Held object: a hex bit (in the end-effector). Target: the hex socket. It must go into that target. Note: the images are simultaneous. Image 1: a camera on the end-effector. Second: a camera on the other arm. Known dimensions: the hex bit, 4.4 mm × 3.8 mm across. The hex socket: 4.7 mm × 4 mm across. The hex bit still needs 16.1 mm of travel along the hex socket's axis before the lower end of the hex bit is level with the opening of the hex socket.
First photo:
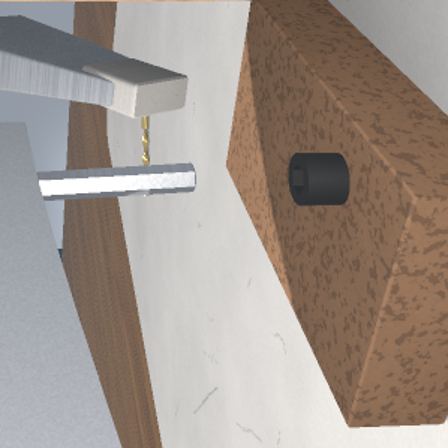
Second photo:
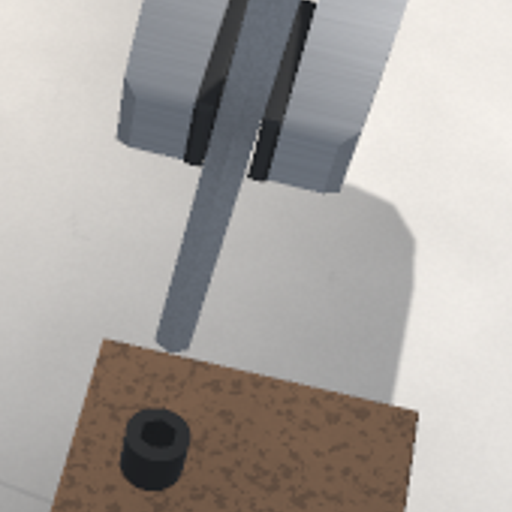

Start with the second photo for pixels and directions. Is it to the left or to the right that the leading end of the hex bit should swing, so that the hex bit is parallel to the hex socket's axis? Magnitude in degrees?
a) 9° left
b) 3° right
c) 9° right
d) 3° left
b
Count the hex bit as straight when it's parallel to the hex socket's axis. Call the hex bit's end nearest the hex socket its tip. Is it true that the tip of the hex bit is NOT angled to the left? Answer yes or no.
no
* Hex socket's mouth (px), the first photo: (298, 179)
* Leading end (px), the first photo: (193, 177)
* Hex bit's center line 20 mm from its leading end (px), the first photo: (60, 185)
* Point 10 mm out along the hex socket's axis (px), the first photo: (233, 180)
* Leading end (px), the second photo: (173, 339)
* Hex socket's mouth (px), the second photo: (158, 434)
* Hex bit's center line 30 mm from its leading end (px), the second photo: (245, 99)
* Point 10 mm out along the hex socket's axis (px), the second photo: (170, 378)
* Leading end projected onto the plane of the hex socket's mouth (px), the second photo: (152, 432)
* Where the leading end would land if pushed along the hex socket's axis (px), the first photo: (298, 175)
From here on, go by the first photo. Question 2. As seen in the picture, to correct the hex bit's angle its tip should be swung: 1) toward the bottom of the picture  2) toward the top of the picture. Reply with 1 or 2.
1
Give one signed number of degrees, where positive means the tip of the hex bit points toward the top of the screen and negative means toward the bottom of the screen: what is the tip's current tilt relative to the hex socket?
2
